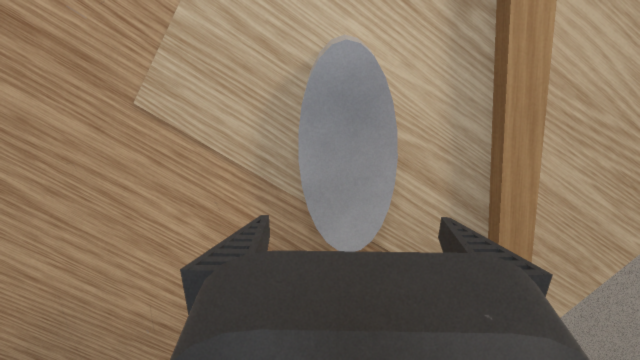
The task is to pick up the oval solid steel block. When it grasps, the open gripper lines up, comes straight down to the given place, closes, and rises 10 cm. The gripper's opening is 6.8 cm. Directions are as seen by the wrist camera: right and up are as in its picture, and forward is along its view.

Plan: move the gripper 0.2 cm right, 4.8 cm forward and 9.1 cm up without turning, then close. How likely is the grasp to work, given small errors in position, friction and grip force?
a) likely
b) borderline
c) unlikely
c
